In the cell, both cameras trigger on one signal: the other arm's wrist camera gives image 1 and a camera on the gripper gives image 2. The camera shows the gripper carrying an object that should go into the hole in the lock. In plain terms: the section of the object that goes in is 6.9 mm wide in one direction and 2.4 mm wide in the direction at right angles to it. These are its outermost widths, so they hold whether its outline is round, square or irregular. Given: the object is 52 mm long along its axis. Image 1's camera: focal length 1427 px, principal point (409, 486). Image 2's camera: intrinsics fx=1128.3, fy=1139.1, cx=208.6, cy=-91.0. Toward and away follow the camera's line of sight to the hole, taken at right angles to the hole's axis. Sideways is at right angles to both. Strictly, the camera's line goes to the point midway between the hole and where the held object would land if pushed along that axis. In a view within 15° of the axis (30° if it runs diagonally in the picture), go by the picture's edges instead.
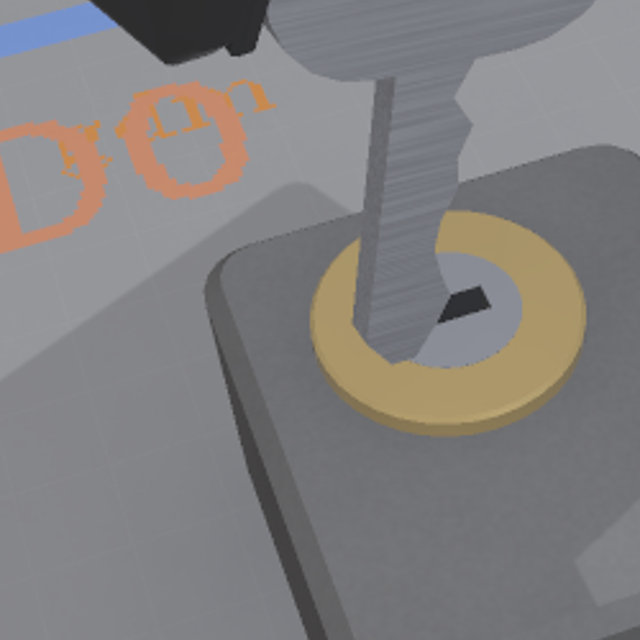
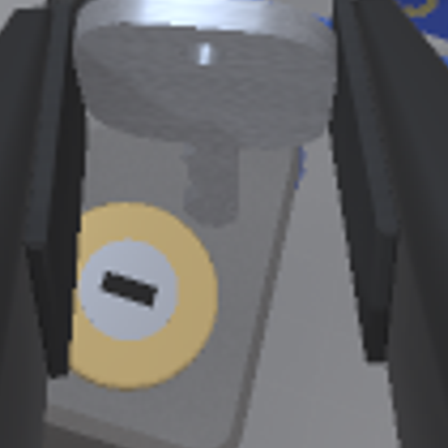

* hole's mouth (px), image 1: (447, 308)
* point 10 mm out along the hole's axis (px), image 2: (138, 262)

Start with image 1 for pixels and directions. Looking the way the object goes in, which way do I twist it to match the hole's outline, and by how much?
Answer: Clockwise, 8°

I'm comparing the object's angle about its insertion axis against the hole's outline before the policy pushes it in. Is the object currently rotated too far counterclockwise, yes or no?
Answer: Yes.
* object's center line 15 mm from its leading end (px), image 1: (416, 194)
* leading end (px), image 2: (211, 217)

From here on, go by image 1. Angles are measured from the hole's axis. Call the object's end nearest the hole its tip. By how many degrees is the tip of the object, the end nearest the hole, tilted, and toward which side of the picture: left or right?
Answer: 9° to the left

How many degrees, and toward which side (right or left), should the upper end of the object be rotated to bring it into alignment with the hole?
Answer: 9° to the left
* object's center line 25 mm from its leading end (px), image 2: (207, 135)
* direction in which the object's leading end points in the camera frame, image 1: [-0.10, 0.65, 0.76]
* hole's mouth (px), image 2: (128, 289)

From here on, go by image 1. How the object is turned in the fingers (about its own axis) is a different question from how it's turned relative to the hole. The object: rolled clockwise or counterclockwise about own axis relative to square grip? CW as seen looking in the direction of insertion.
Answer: clockwise

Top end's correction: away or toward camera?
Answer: toward

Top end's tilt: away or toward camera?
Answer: away
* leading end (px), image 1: (396, 350)
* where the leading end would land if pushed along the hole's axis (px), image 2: (200, 240)

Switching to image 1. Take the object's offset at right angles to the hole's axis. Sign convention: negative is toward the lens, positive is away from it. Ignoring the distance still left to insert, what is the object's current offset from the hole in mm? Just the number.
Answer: -10.8

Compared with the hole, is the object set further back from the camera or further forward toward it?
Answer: Further forward
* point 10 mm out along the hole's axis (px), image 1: (444, 226)
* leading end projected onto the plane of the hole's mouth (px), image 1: (401, 413)
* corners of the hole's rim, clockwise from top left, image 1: (402, 309), (480, 285), (492, 307), (413, 332)

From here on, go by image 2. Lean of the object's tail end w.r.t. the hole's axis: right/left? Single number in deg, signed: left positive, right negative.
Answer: 10

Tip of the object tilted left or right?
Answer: Right
